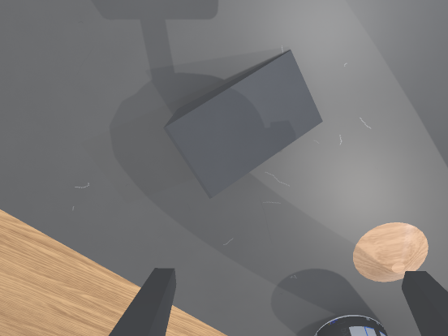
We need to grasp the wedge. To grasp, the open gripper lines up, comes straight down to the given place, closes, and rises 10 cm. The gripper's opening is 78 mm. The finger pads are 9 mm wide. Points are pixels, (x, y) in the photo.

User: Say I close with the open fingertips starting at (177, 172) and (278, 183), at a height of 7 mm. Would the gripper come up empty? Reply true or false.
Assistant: true
